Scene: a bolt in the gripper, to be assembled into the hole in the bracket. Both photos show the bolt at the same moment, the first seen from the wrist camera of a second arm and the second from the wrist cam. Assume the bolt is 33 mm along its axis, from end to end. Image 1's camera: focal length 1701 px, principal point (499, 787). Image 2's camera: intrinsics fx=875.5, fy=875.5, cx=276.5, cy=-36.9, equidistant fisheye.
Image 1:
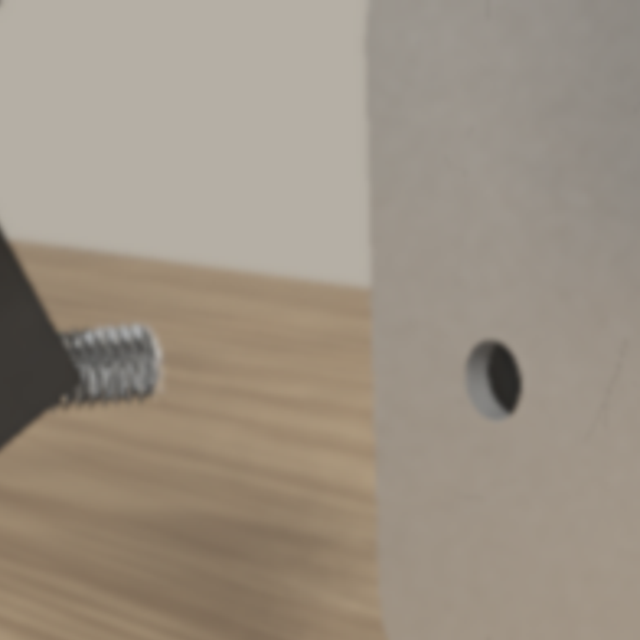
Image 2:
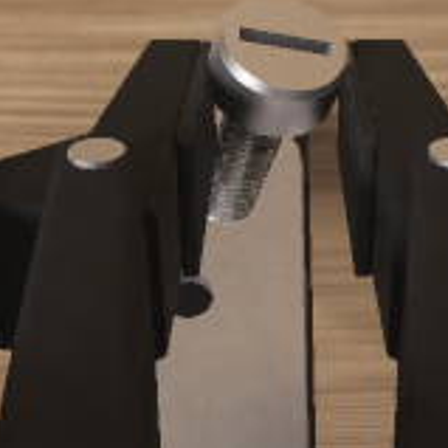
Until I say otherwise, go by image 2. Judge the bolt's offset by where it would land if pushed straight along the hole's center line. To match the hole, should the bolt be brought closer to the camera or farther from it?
Farther
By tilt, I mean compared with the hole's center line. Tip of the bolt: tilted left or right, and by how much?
Left by 14°
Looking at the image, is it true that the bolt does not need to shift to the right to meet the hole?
Yes
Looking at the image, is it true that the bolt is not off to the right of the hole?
No
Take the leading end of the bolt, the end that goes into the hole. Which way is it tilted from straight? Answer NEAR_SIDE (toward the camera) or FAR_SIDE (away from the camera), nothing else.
FAR_SIDE
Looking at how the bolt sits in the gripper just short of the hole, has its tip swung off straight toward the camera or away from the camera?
Its tip has swung 3° away from the camera.
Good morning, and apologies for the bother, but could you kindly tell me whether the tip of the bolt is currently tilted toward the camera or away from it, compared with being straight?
Away
